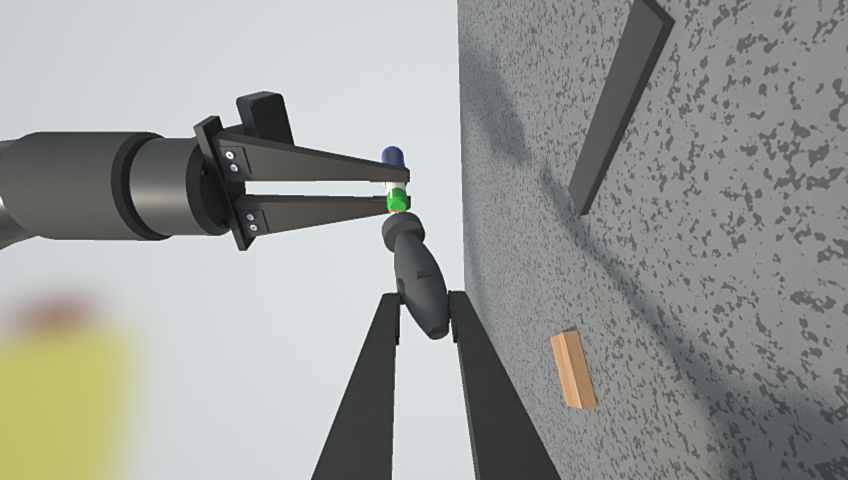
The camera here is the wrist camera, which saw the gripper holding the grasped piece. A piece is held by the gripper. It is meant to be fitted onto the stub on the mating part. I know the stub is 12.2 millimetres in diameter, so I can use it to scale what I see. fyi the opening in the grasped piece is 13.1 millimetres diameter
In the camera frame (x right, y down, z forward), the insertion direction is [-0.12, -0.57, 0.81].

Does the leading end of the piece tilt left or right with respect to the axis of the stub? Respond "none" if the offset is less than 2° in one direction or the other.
left

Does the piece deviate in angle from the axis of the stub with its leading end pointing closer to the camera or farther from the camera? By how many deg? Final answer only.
5.4° closer

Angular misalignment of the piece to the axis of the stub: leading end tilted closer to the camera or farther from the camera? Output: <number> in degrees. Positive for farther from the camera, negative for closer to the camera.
-5.4
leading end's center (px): (401, 228)
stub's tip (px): (398, 207)
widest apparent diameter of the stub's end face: 15 px
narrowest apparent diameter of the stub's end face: 13 px
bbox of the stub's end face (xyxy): [390, 200, 405, 213]
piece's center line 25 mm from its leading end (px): (412, 259)
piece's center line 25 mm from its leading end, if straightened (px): (404, 257)
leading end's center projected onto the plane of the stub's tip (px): (398, 205)
